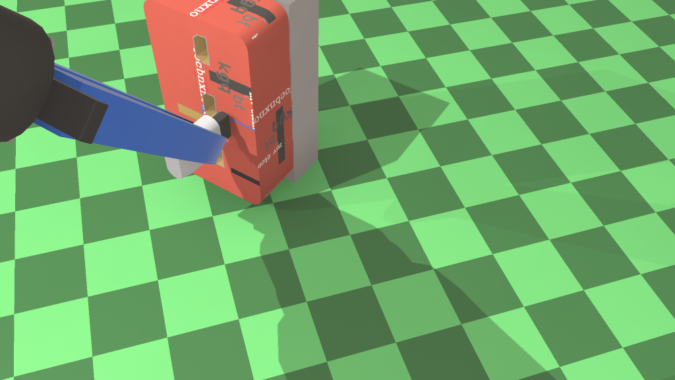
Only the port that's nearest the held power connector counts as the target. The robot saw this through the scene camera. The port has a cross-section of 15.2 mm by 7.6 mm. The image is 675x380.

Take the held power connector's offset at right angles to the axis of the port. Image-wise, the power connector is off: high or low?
Low
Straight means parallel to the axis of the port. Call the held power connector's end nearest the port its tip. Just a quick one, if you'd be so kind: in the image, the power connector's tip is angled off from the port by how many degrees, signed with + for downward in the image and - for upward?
+2°
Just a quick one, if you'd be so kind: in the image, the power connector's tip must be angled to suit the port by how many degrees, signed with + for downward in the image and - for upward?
-2°
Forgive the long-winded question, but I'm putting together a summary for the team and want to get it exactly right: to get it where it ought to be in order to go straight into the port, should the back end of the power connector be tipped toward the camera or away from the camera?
Toward
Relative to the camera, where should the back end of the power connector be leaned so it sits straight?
Toward the camera
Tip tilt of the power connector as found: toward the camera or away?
As found, the tip is tilted 2° toward the camera.
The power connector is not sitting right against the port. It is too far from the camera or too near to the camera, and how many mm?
Too near to the camera, by 3.3 mm.
